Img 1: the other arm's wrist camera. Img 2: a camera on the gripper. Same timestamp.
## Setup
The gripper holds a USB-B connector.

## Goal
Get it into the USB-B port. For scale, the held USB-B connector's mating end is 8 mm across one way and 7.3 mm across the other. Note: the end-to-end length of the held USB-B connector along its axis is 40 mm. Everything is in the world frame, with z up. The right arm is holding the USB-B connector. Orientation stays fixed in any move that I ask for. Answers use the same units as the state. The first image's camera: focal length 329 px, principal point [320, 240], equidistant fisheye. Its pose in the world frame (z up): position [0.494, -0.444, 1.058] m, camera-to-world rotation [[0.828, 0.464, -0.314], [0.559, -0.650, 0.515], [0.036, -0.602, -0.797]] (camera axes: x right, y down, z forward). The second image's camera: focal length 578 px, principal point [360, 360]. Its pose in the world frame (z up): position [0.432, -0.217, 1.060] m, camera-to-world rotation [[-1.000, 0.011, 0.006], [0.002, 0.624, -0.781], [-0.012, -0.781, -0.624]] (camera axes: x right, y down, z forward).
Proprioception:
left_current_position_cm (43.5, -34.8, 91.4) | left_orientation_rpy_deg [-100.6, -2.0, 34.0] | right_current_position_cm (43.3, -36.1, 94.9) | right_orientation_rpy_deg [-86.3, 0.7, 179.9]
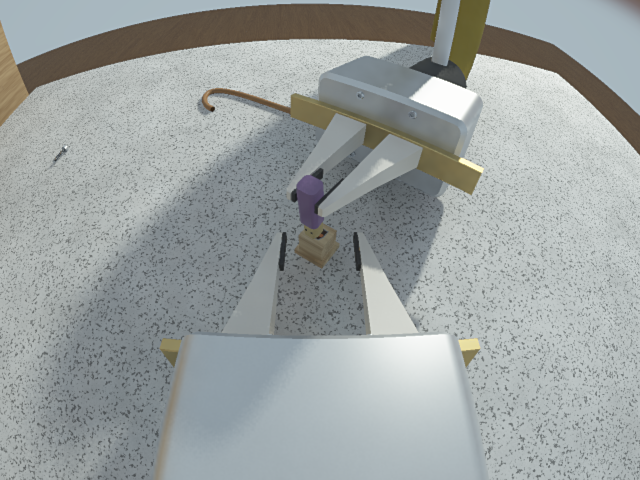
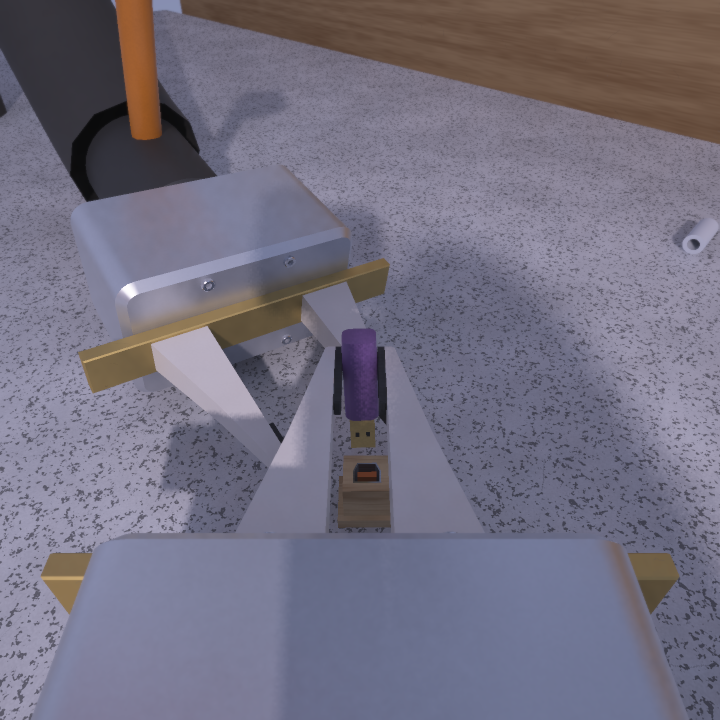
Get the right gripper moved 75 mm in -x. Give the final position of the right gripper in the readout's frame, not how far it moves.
(35.8, -36.1, 94.9)
